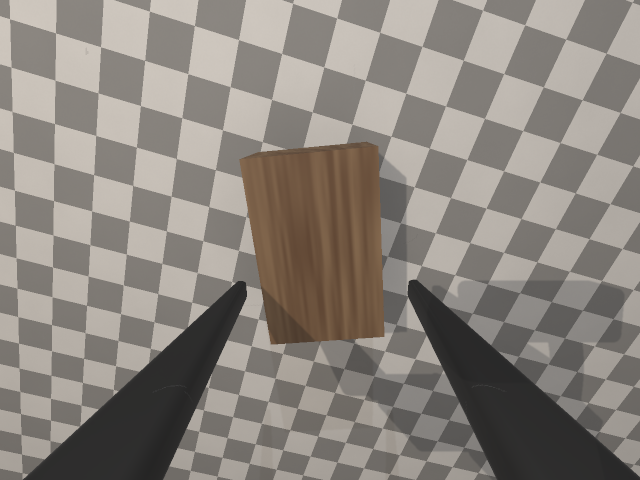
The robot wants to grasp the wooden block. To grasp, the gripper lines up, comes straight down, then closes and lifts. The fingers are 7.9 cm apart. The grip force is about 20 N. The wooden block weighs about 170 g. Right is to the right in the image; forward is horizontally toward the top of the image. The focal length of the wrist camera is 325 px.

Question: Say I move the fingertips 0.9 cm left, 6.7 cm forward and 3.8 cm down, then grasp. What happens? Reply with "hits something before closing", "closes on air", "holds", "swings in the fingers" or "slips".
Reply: slips

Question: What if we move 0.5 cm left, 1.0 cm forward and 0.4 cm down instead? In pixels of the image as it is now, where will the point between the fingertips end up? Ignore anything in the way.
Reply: (316, 266)

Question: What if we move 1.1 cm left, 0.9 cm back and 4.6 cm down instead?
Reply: (309, 267)

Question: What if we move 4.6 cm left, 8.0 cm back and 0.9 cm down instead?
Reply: (248, 400)

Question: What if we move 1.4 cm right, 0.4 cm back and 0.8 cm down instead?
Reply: (352, 289)
